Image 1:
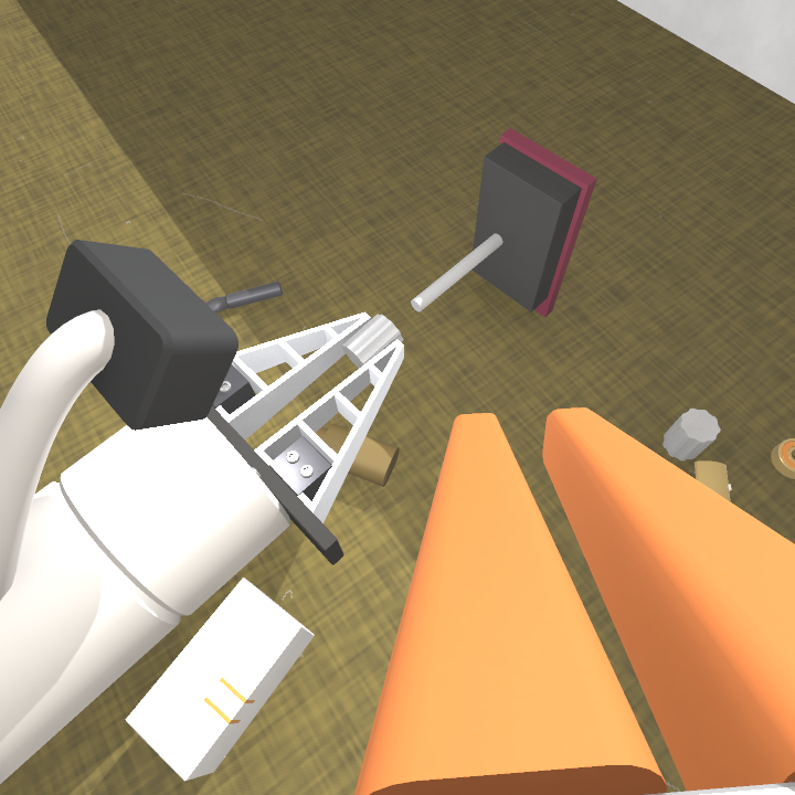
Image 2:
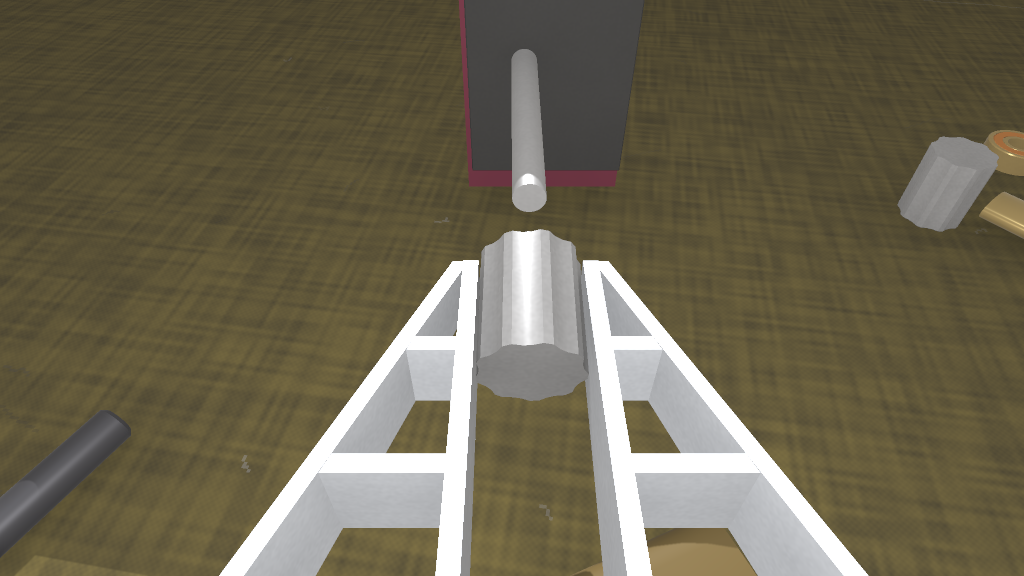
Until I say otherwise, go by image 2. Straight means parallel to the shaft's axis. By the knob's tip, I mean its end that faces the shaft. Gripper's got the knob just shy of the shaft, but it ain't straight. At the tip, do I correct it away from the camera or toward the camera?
Away
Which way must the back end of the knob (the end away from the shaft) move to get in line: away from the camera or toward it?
Toward it
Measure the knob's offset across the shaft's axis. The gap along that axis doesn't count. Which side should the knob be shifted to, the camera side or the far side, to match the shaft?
The camera side, 1 mm.
